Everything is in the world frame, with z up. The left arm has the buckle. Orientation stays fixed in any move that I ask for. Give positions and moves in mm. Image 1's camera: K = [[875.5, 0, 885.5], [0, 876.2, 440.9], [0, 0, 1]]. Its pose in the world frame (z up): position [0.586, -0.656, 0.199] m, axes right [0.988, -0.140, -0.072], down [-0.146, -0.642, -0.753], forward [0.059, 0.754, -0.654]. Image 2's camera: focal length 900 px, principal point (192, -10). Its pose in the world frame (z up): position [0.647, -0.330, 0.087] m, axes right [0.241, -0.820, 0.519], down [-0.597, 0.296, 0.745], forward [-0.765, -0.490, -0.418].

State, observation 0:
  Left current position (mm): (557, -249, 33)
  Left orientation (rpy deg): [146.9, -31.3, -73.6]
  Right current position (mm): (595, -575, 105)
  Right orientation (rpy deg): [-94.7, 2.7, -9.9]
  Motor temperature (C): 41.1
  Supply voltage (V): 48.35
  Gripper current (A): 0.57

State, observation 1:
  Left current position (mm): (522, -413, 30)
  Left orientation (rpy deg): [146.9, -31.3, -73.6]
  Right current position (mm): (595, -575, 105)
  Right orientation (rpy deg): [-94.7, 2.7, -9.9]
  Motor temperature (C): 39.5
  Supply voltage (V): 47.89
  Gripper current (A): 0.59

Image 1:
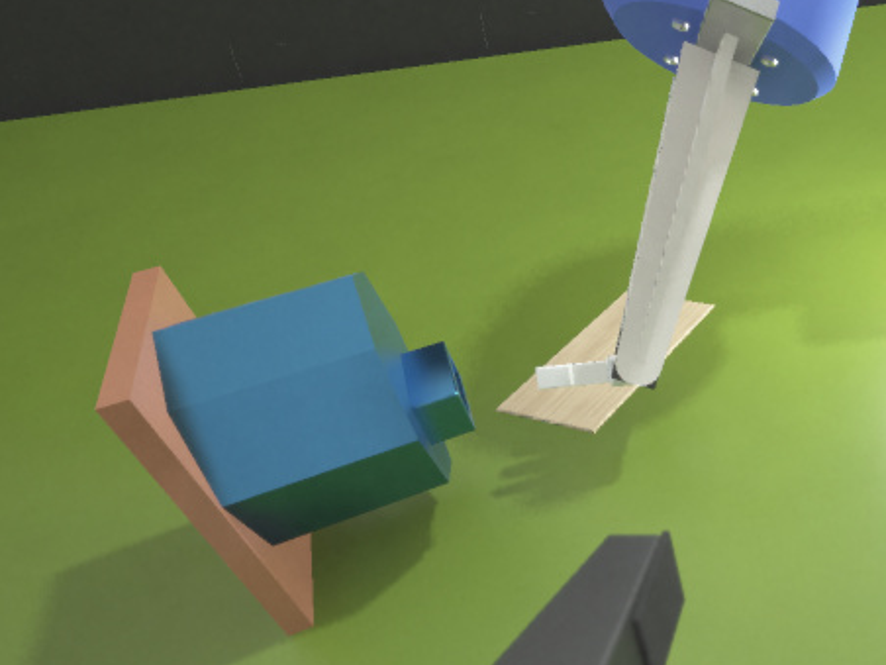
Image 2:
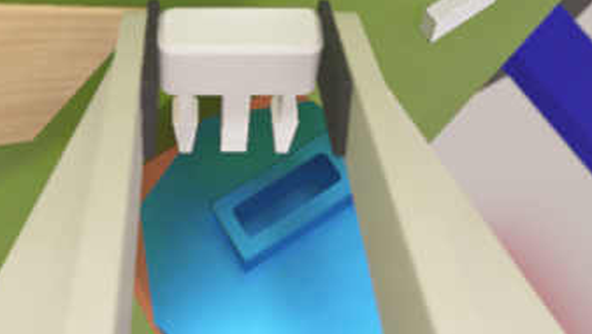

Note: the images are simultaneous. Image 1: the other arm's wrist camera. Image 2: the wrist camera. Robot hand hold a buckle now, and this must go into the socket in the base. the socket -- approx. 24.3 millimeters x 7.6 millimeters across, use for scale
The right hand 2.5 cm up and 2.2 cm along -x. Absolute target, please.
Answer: (573, -575, 130)
